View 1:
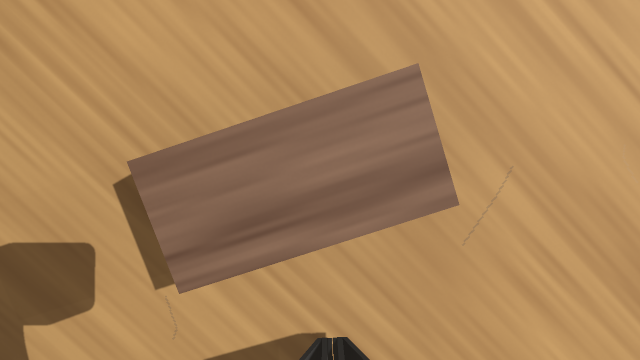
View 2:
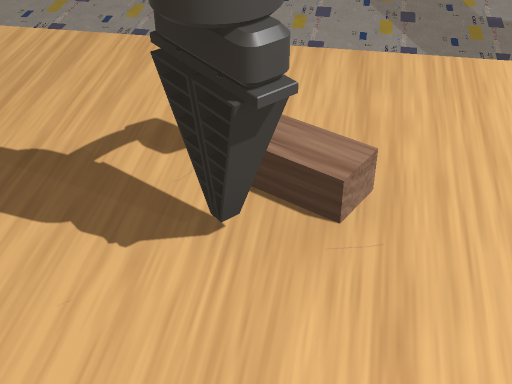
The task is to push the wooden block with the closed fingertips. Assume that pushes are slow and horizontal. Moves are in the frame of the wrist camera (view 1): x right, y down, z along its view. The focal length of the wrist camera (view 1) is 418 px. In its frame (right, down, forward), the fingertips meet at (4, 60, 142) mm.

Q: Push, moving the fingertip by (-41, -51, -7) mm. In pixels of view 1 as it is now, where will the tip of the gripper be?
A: (207, 205)

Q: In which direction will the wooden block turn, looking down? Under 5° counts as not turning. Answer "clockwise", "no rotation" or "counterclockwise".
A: clockwise
